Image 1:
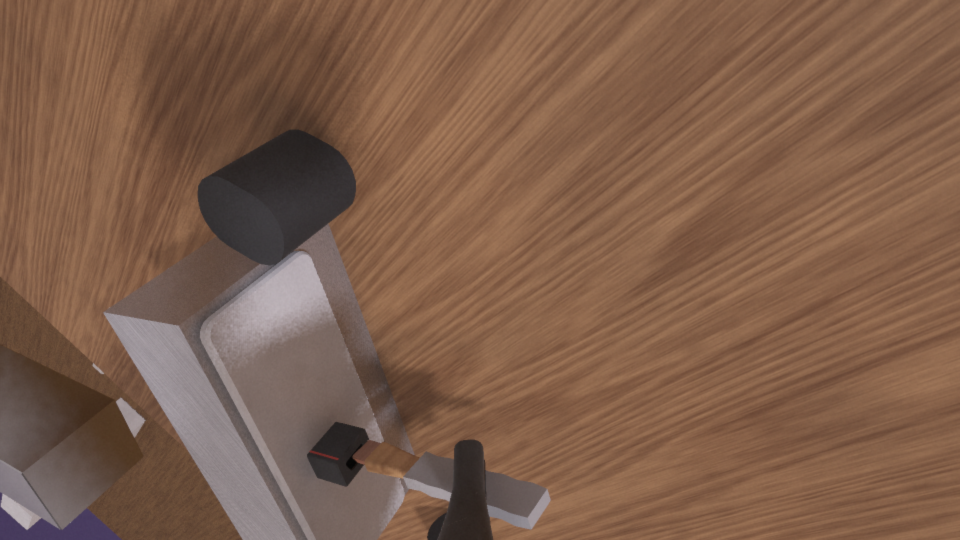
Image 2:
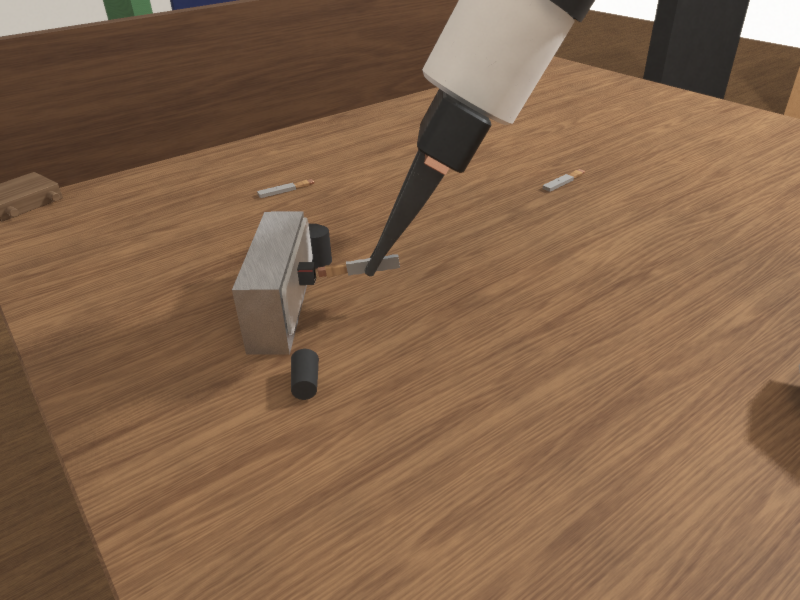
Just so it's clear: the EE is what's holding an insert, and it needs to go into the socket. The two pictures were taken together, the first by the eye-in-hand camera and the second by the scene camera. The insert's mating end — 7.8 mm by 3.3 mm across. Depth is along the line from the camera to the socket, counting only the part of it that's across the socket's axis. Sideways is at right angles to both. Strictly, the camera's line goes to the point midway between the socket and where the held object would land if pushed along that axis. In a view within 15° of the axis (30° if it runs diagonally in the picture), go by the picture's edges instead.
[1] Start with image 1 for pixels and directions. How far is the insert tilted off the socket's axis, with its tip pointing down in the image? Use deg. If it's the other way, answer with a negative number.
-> -2
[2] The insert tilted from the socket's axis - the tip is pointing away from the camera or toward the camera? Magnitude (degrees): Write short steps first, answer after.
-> If it were straight, the insert would be seen about 53° from end-on
It's seen about 46° from end-on
Its tail end leans 53 - 46 = 7° toward the camera, so its tip points away from the camera
So: 7° away
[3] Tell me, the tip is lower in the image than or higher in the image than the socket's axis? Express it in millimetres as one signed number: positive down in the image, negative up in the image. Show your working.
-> Tip at (362, 451), socket at (356, 457)
Gap along the axis ≈ 2.5 mm
Pushed straight in, it lands at (355, 450)
Its miss has a component of 7.1 px up in the image
Scale that way ≈ 3.49 px/mm
Offset = 7.1 / 3.49 = 2.0 mm
So: -2.0
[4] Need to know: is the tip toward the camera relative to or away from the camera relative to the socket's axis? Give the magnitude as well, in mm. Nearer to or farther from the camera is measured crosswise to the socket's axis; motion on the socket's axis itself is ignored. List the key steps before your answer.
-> Image 1: tip at (362, 451), socket at (356, 457)
Image 2: tip at (318, 272), socket at (314, 273)
Let g be the gap along the axis, d the offset away from image 1's camera, and s the offset downward in image 1
s ≈ -2.0 mm
In image 1 it looks 1.2 mm out along the axis: 0.8 g + 0.61 d = 1.2
In image 2 it looks -0.5 mm across the axis (down is positive): 0.93 d - 0.38 s = -0.5
Solving: g = 2.5 mm, d = -1.4 mm
So: 1.4 mm toward
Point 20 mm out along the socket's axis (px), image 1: (410, 472)
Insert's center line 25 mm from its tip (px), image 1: (424, 471)
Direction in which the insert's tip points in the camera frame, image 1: [-0.79, -0.05, 0.62]
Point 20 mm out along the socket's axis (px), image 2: (340, 273)
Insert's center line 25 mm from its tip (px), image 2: (350, 268)
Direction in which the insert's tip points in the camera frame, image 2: [-0.99, 0.14, 0.02]
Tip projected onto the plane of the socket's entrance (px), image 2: (315, 273)
